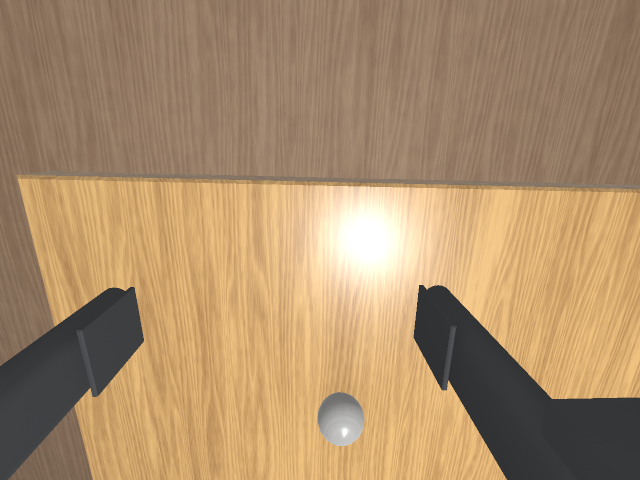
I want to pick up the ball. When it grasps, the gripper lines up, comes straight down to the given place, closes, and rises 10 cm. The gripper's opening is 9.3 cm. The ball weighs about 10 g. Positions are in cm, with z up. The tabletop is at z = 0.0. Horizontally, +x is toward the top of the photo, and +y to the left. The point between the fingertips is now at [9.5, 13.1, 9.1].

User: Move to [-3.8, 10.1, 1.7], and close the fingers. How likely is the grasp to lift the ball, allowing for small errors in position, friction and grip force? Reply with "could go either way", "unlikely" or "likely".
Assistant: likely

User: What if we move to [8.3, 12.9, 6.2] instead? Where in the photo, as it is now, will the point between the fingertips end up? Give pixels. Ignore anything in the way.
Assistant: [292, 304]

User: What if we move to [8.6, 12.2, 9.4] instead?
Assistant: [306, 341]

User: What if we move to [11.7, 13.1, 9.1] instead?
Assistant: [277, 252]

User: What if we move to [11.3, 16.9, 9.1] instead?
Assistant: [158, 264]
